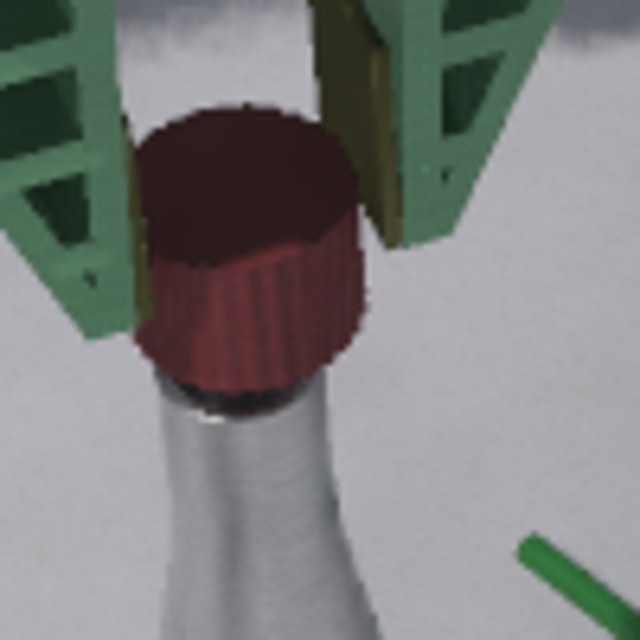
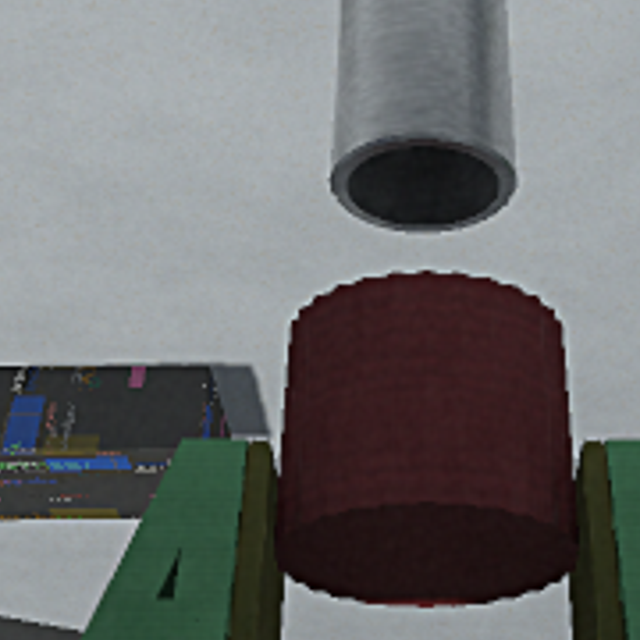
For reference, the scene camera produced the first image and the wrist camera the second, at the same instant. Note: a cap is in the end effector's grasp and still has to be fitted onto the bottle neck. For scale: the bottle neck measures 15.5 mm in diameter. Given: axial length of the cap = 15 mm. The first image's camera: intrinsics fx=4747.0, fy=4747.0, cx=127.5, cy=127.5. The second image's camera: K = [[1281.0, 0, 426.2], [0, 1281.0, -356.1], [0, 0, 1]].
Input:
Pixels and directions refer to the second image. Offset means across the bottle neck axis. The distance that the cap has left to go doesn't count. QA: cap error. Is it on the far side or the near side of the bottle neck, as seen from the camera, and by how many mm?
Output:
Far side, 4 mm
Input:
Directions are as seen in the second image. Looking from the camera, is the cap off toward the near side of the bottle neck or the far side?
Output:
Far side
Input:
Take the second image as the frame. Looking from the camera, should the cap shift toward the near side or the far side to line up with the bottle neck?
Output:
Near side
